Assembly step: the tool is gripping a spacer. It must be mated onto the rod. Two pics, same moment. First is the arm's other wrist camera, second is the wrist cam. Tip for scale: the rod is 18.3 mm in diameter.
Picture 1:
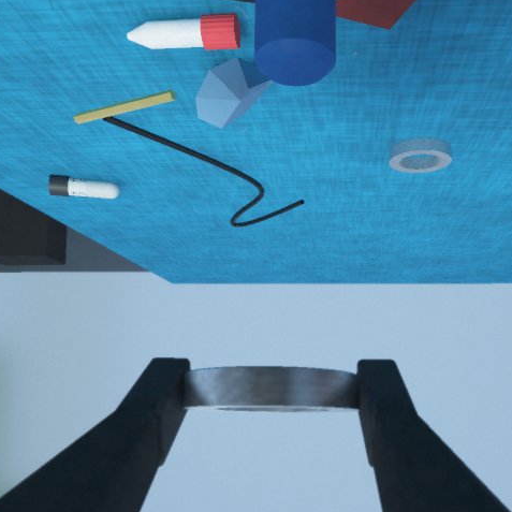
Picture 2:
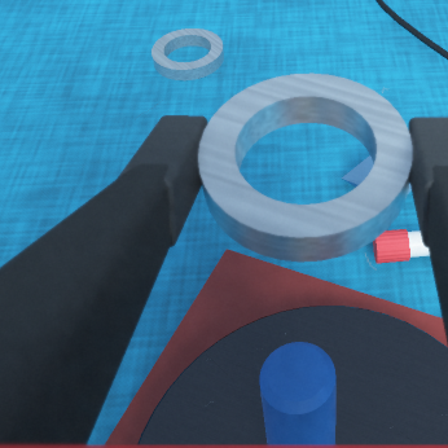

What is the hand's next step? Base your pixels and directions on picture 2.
Swing the spacer's tail end 5° farther from the camera, pivoting on its leading end. Move the spacer 3.9 mm left. Then guide it straight on.
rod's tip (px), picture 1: [294, 70]
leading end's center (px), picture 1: [272, 375]
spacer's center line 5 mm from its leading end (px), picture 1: [272, 399]
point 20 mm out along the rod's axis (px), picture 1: [293, 156]
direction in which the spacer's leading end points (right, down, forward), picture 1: [0.01, -0.98, 0.18]
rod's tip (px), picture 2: [297, 372]
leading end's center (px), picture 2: [307, 172]
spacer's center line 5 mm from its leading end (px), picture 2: [306, 154]
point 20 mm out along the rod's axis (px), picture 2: [294, 325]
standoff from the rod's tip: 68.1 mm
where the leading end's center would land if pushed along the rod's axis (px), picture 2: [313, 371]
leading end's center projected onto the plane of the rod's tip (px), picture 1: [277, 70]

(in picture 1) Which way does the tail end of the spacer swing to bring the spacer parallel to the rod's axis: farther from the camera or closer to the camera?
farther
